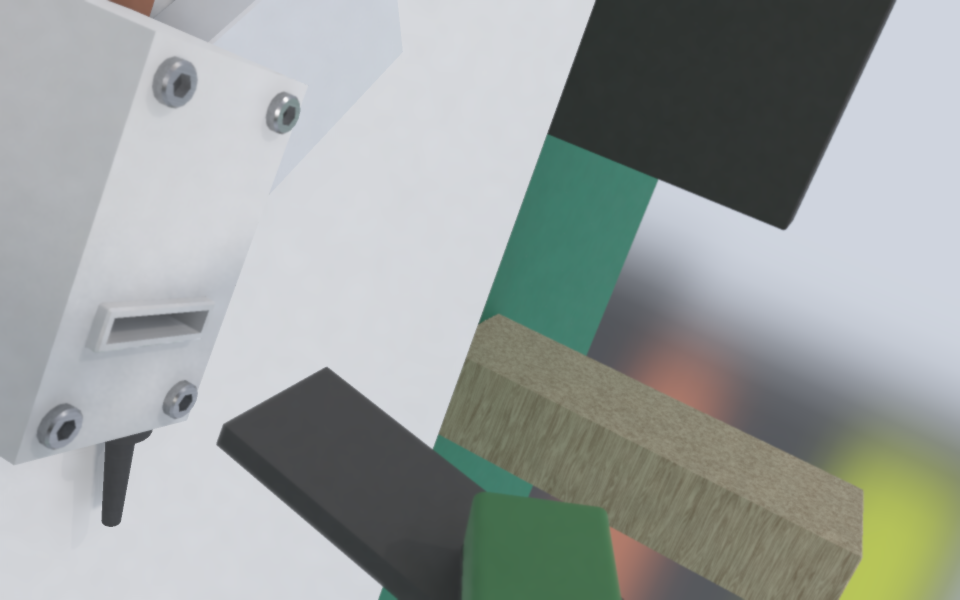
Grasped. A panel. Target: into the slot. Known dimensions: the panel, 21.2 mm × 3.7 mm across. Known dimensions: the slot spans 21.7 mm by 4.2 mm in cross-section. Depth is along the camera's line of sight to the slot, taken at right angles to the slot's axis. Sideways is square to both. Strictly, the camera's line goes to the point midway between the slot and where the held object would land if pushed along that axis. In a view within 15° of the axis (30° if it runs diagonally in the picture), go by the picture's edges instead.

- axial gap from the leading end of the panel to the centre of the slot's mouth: 26 mm
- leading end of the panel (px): (274, 402)
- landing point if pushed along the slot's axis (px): (130, 321)
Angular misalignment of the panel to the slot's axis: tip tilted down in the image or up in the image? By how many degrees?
up, 9 degrees
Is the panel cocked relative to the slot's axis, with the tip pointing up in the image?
yes
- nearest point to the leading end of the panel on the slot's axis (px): (298, 402)
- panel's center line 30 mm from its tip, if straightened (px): (460, 507)
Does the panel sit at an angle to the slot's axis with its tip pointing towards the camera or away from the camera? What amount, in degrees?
towards, 4 degrees
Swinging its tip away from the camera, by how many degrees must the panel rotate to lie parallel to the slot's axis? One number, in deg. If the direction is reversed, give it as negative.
4
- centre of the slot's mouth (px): (161, 326)
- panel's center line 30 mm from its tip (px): (443, 539)
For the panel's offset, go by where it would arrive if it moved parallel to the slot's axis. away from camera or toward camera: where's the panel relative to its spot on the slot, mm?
toward camera, 7 mm
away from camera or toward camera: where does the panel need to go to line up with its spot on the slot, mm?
away from camera, 7 mm
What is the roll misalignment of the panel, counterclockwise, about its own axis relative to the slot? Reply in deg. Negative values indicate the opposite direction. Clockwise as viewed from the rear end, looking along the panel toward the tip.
17
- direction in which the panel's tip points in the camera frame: [-0.79, -0.56, 0.26]
